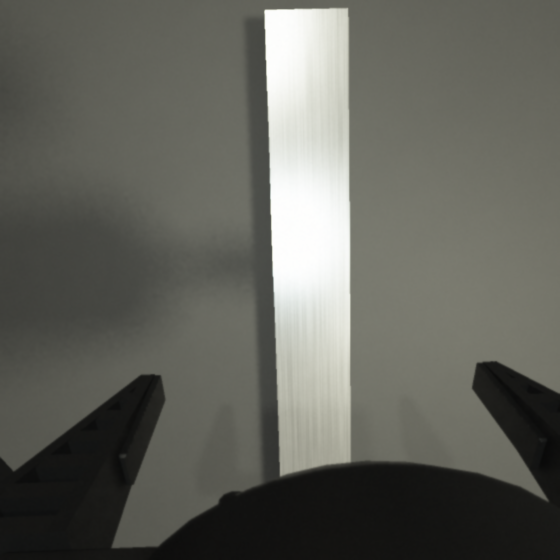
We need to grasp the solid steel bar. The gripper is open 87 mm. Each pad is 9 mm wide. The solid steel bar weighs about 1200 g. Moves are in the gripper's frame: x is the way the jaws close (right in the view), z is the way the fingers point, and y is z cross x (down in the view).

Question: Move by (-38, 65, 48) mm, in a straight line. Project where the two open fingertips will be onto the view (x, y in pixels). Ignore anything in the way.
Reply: (129, 437) and (319, 430)

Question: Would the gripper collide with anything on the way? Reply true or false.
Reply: false

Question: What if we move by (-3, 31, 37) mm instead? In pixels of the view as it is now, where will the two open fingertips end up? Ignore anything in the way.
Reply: (192, 390) and (411, 381)

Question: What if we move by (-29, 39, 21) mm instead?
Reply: (115, 438) and (350, 429)
